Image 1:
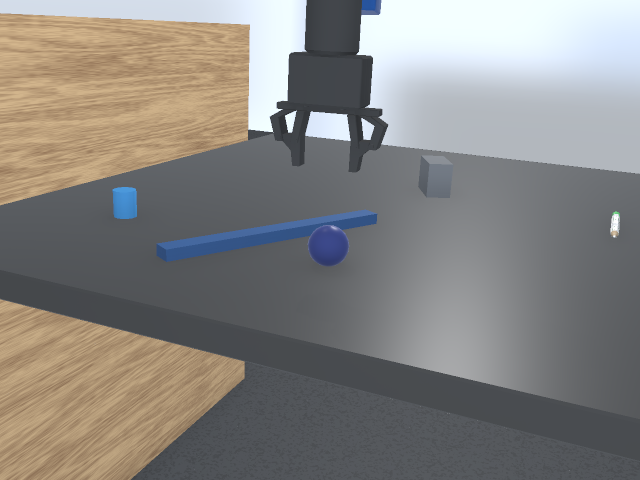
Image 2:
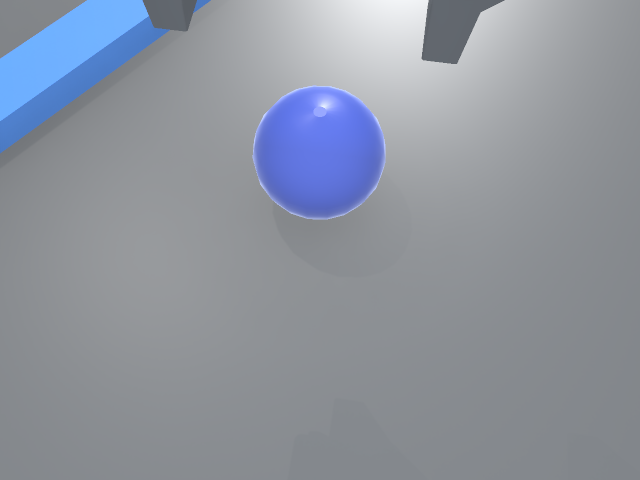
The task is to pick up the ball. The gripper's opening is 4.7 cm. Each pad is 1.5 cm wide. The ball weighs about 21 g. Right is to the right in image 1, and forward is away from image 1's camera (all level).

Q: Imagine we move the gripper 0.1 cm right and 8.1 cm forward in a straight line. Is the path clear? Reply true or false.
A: true
